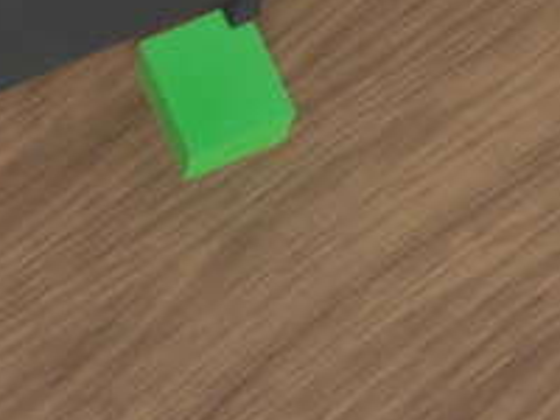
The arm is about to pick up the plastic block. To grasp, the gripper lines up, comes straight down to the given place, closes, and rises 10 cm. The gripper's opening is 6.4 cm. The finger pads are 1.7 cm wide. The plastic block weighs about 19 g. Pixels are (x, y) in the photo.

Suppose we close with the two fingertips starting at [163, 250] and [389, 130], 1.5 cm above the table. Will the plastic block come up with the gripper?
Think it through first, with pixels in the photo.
Way in: clear.
Between the pads: nothing. They close 0.4 cm to the side of it.
Answer: No.
